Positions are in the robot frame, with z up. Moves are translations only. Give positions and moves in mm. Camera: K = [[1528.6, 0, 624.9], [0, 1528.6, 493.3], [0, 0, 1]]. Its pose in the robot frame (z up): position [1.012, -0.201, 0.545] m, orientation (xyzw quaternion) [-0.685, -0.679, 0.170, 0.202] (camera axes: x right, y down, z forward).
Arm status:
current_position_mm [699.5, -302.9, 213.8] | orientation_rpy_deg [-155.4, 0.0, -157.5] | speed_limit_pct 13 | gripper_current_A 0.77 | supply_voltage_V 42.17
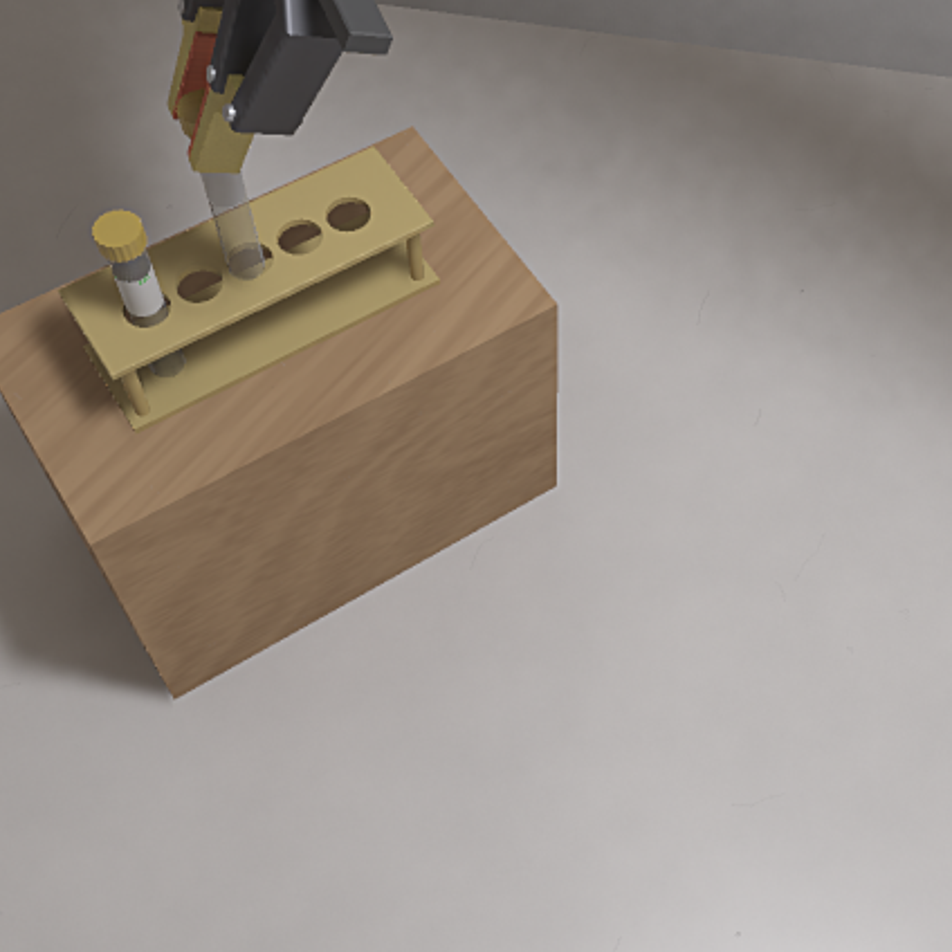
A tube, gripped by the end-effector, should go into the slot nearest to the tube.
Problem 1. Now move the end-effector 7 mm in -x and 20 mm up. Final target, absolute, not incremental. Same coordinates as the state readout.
[692.5, -302.9, 233.8]
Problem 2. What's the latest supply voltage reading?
42.17 V
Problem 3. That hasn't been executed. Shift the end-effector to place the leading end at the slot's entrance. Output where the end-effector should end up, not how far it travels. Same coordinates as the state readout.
[695.1, -302.8, 212.3]
